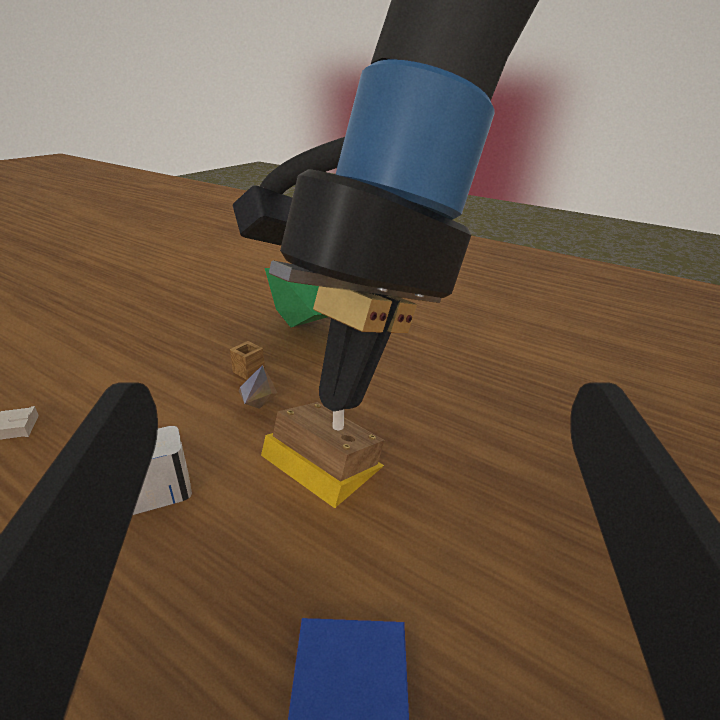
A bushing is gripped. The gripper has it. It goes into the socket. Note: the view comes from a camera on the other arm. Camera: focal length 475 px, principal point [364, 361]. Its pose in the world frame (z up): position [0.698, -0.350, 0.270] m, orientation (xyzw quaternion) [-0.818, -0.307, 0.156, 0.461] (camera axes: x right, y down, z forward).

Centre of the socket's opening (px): [348, 437]
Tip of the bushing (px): [338, 427]
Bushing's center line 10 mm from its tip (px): [338, 412]
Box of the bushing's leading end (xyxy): [332, 424, 343, 430]
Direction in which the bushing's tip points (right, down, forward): [-0.05, 0.90, 0.44]
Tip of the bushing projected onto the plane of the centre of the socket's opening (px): [336, 434]

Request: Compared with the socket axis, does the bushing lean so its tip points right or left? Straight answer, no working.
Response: Right

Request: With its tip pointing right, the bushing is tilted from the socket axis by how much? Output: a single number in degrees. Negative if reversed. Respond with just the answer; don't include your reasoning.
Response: 10

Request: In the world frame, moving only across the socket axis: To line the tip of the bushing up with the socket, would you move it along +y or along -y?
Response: +y

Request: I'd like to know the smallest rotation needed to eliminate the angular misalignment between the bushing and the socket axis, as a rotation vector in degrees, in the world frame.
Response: [-14, 2, -1]

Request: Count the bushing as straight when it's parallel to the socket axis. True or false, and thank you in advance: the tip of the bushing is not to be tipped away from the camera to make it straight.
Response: True

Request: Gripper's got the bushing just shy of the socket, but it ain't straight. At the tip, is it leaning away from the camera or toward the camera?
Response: Away

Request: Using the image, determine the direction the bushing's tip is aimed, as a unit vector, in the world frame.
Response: [0.05, -0.09, -1.00]
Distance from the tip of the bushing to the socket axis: 7.1 mm
